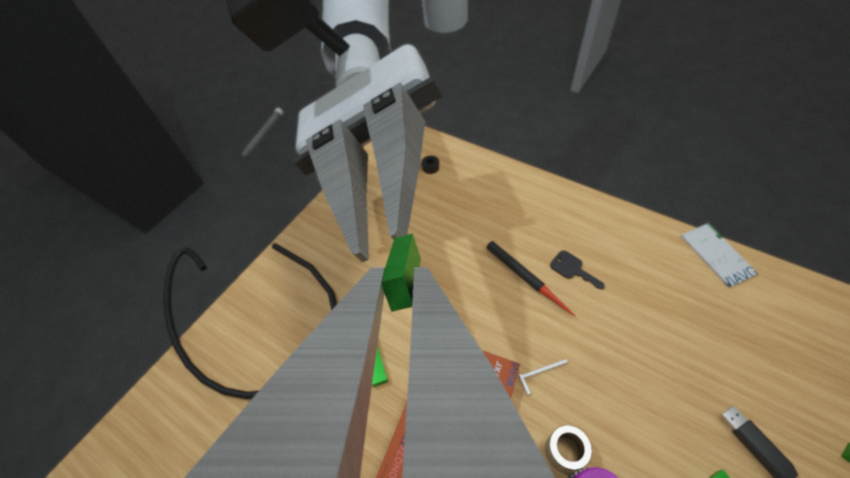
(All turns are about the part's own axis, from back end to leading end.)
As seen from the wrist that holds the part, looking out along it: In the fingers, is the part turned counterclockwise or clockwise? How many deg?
16.7° counterclockwise
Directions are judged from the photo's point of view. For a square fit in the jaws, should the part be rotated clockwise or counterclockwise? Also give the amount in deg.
16.7° clockwise
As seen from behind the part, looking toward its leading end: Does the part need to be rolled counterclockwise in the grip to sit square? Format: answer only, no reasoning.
no
